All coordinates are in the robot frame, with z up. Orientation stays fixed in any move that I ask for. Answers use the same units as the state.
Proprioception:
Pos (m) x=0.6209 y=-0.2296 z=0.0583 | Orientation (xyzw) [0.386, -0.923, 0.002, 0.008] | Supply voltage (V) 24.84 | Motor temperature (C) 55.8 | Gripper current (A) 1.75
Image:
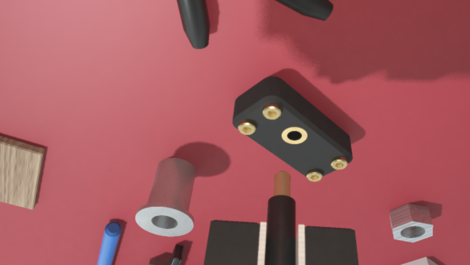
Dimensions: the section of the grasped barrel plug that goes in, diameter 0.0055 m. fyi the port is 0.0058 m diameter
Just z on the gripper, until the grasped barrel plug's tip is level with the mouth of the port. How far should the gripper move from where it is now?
x=0.0000 y=0.0000 z=-0.0226
